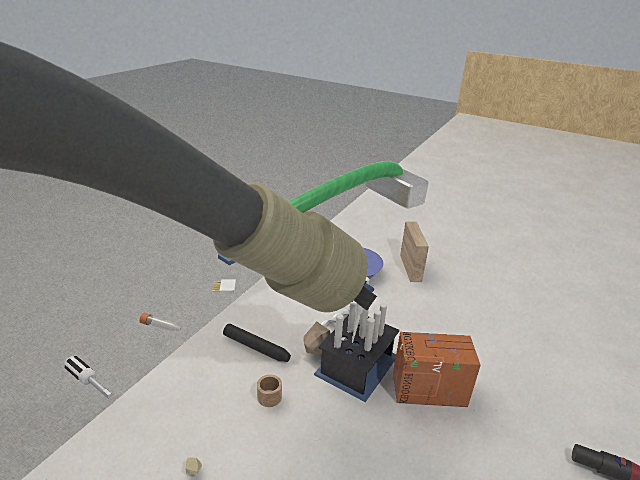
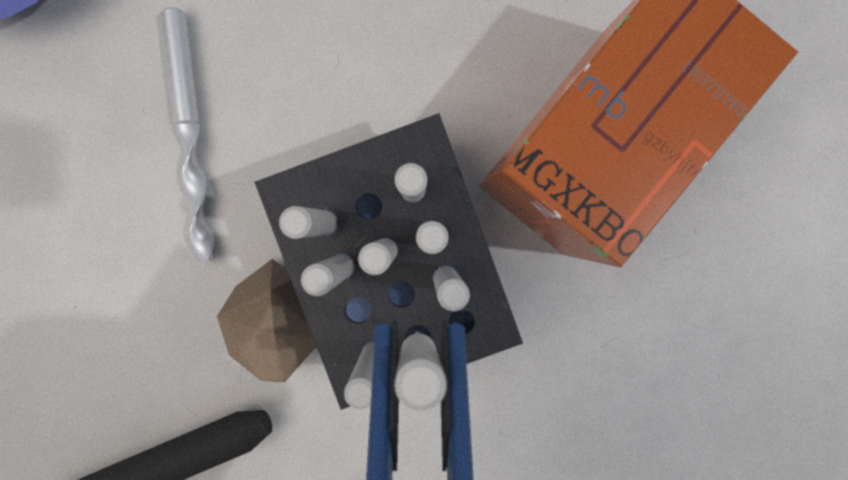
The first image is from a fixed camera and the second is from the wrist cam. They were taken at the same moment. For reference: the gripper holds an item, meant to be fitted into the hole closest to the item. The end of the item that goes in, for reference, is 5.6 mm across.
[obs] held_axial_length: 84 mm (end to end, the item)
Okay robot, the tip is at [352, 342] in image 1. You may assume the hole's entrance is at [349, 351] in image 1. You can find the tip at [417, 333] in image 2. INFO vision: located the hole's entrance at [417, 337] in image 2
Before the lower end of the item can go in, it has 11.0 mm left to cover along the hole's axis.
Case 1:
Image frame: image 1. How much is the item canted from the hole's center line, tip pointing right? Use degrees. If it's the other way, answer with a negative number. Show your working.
Tip at [352, 342]
30 mm back along its center line: [356, 320]
If it were straight, that would be at [354, 321]
The difference has a component of 2.3 px right
At about 0.95 px/mm, that's 2.3 / 0.95 = 2.4 mm
Its tail end leans asin(2.4 / 30) = 5° that way, so its tip points left
Final answer: -5

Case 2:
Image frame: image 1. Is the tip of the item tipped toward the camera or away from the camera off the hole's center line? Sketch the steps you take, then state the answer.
If it were straight, the item would be seen about 47° from end-on
It's seen about 51° from end-on
Its tail end leans 51 - 47 = 4° away from the camera, so its tip points toward the camera
Final answer: toward

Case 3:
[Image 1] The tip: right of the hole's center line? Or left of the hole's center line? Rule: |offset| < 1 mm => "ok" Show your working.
Tip at [352, 342], hole at [349, 351]
Gap along the axis ≈ 11.0 mm
Pushed straight in, it lands at [351, 349]
Its miss has a component of 2.3 px right
Scale that way ≈ 0.91 px/mm
Offset = 2.3 / 0.91 = 2.5 mm
Final answer: right

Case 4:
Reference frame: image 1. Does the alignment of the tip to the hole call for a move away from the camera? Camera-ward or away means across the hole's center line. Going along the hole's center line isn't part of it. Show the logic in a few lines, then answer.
Tip at [352, 342], hole at [349, 351]
Gap along the axis ≈ 11.0 mm
Pushed straight in, it lands at [351, 349]
Its miss has a component of 1.7 px away from the camera
Scale that way ≈ 0.65 px/mm
Offset = 1.7 / 0.65 = 2.6 mm
Final answer: no

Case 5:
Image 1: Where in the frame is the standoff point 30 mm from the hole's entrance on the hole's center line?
[351, 330]

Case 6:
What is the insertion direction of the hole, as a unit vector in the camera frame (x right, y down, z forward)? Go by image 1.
[-0.04, 0.86, 0.51]

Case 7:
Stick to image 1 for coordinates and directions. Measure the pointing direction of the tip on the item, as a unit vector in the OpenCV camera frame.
[-0.13, 0.88, 0.47]

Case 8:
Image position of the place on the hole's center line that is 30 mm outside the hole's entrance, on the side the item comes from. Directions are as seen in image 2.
[417, 360]

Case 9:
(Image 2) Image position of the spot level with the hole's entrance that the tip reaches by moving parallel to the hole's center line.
[417, 326]
